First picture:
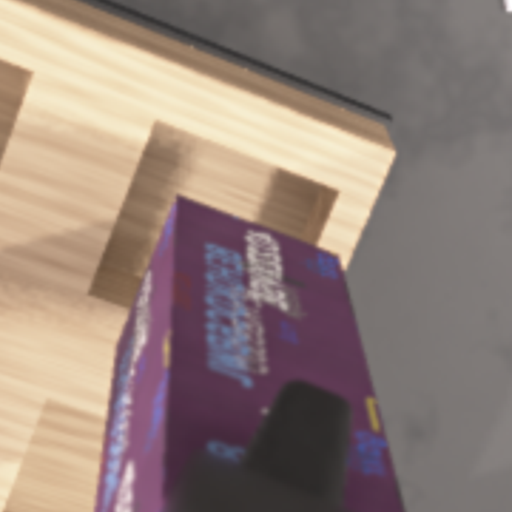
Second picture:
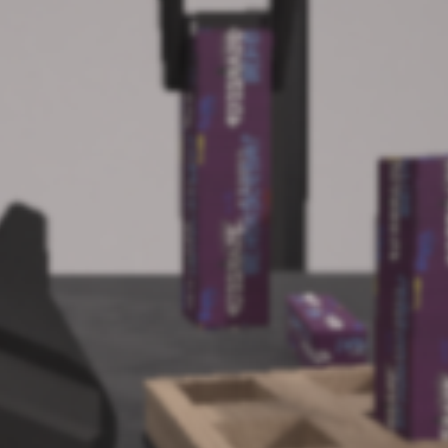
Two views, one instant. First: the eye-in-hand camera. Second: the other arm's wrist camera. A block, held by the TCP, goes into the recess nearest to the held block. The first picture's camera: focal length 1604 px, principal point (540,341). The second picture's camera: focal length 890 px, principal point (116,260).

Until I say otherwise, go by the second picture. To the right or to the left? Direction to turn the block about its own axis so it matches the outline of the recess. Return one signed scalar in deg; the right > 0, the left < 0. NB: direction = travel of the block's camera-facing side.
0
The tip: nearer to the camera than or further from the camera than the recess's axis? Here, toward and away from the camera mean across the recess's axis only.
Further
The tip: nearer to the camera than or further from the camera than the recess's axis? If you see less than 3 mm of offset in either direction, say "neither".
neither
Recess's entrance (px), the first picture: (214,242)
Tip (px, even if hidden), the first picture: (227,297)
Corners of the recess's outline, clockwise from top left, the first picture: (155,118), (340,190), (269,357), (86,294)
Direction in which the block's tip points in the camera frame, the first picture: [-0.19, -0.36, 0.91]
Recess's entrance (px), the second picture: (225,390)
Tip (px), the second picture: (224,322)
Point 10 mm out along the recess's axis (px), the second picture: (225,359)
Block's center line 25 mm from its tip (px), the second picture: (223,242)
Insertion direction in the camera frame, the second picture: [0.02, 0.99, 0.12]
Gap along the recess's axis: 21.3 mm
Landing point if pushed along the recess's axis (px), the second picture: (224,389)
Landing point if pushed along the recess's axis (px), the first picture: (225,248)
